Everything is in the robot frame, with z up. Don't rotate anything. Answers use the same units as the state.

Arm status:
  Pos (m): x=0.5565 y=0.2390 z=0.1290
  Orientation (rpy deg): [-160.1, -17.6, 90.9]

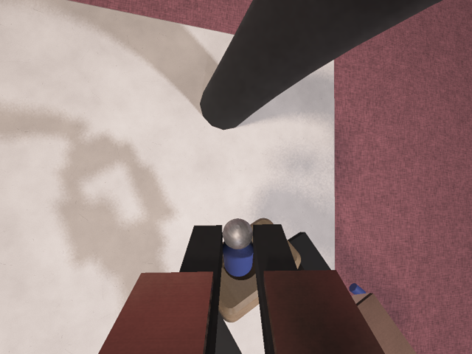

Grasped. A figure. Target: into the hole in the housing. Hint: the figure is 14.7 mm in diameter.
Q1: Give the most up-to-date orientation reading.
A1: [-160.1, -17.6, 90.9]
